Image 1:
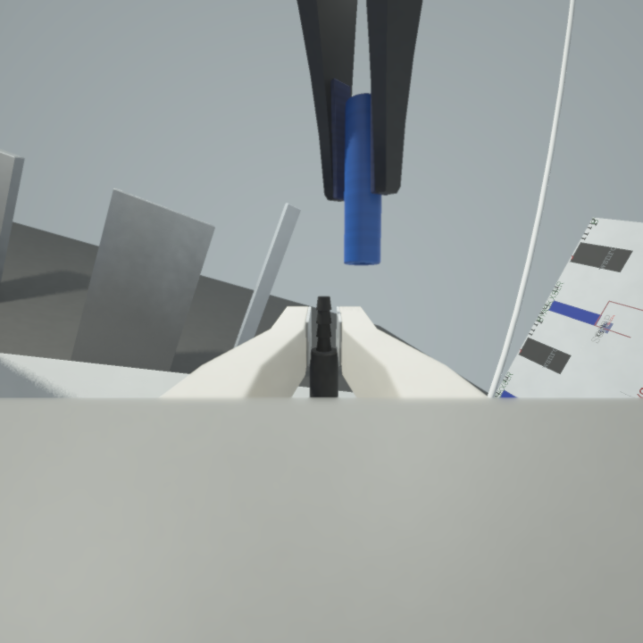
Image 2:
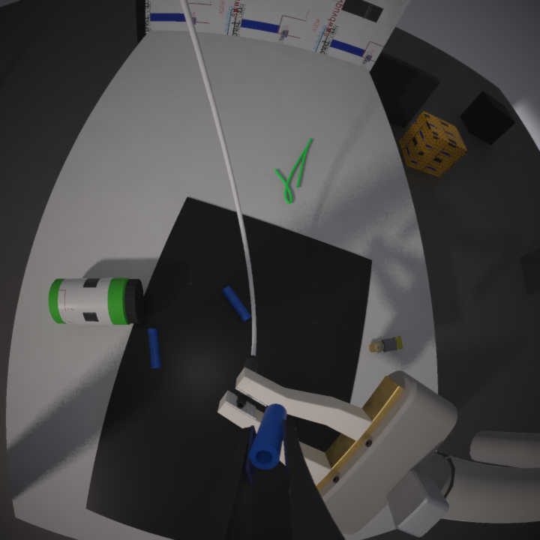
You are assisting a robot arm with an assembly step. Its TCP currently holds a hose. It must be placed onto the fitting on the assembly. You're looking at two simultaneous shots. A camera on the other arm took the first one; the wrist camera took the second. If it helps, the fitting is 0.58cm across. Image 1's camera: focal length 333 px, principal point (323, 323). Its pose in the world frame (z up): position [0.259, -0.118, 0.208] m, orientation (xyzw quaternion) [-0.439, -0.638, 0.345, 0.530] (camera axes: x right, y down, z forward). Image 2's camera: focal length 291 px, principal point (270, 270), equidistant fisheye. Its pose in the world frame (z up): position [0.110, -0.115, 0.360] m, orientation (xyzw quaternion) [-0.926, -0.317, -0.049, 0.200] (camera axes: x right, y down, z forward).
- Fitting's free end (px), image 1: (323, 296)
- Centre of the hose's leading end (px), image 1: (362, 263)
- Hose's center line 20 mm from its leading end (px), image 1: (362, 198)
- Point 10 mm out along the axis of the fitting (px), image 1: (323, 268)
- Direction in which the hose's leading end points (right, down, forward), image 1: [-0.01, 1.00, 0.07]
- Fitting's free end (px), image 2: (240, 405)
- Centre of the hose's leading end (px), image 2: (275, 413)
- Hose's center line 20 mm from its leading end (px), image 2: (271, 428)
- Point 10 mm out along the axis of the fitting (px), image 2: (238, 412)
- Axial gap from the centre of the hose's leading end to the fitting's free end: 1.21 cm
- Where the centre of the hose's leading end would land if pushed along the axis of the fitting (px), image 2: (275, 404)
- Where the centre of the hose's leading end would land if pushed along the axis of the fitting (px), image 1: (361, 302)
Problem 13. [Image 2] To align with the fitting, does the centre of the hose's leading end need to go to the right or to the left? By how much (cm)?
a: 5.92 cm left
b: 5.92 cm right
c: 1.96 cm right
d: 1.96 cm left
d
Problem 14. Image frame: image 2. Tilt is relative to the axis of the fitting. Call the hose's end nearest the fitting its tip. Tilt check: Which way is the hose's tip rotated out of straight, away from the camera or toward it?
The tip is rotated 3.7° away from the camera.
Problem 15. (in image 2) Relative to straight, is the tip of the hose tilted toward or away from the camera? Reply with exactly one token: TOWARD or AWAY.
AWAY
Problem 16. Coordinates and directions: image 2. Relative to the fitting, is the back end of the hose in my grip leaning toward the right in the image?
No
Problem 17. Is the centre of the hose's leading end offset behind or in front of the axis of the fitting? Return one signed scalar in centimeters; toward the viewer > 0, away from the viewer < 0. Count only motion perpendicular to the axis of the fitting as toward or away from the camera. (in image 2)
0.33
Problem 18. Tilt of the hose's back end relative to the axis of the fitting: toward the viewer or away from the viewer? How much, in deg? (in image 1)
Away, 7.2°
